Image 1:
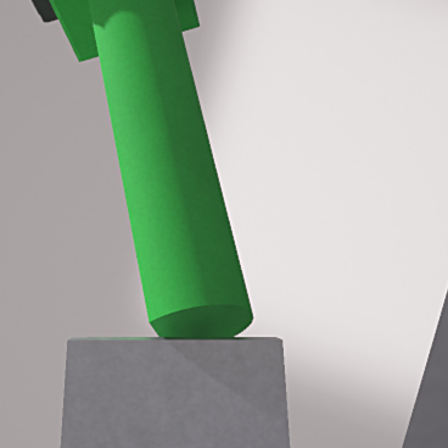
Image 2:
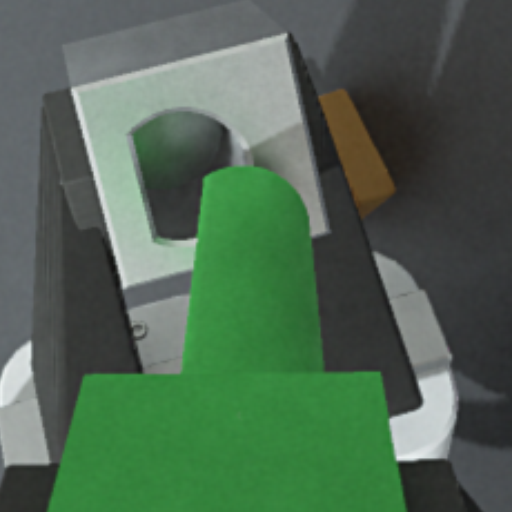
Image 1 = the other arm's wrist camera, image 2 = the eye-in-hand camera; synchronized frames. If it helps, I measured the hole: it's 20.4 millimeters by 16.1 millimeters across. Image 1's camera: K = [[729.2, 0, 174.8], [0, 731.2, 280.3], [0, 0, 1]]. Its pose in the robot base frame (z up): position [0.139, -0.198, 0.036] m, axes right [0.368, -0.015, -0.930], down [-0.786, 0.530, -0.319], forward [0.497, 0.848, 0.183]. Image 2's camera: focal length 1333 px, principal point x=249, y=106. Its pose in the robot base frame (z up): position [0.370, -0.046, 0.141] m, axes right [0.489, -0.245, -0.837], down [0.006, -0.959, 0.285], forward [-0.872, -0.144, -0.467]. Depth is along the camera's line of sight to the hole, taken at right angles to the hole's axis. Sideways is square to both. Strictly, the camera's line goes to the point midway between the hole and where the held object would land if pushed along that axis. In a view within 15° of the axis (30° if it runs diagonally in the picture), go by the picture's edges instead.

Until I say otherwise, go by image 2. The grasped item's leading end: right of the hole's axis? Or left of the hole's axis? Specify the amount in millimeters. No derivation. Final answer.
4.9 mm right
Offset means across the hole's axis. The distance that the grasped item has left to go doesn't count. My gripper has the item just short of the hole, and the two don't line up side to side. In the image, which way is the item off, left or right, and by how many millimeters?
Right, 4.9 mm
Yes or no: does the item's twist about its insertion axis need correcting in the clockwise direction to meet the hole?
No
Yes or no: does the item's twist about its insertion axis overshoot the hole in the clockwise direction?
Yes
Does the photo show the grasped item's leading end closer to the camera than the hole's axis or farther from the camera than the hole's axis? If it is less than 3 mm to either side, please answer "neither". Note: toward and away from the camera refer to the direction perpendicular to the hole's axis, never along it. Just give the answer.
Farther
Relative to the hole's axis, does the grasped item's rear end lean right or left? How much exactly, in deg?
11° left
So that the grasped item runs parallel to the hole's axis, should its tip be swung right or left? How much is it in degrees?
11° left
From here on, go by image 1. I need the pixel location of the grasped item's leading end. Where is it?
x=193, y=330
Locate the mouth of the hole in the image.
x=152, y=366
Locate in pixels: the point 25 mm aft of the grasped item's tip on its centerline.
x=166, y=200
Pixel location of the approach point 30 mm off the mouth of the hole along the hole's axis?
x=154, y=216
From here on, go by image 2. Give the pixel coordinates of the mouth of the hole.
x=182, y=178
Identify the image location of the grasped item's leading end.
x=243, y=228
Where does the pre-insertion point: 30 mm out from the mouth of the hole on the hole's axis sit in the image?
x=211, y=242
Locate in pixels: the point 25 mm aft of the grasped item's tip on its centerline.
x=241, y=297
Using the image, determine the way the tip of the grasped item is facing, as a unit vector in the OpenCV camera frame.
[0.01, -0.28, 0.96]
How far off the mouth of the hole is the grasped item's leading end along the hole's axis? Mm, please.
3.2 mm
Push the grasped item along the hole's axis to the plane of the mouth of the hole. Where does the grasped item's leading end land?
x=240, y=222
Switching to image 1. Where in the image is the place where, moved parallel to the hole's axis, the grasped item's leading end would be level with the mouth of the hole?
x=194, y=348
